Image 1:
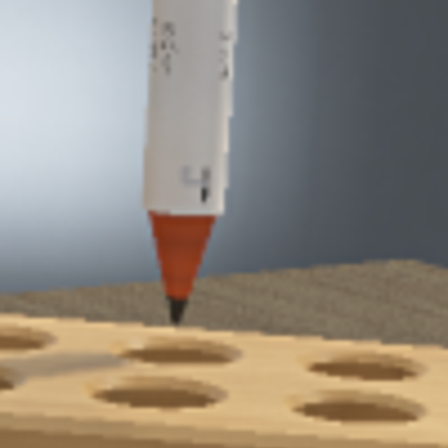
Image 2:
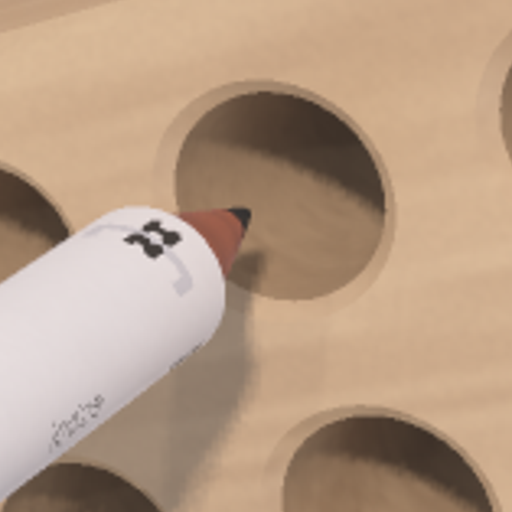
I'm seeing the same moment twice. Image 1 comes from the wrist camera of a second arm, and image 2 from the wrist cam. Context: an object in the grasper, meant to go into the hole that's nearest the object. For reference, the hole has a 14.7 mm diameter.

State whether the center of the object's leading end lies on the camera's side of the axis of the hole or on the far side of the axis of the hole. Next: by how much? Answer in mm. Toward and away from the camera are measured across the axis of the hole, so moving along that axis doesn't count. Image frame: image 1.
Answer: 0 mm
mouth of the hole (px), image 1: (176, 351)
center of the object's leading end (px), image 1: (175, 323)
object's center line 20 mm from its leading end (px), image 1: (185, 164)
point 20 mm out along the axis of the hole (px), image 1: (185, 192)
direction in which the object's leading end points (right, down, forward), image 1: [-0.08, 0.98, 0.18]
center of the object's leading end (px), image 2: (244, 214)
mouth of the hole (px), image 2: (270, 202)
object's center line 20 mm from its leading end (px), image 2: (109, 311)
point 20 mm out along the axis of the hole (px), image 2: (138, 295)
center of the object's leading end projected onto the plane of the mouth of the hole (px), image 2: (266, 199)
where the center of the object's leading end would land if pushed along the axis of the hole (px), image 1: (174, 350)
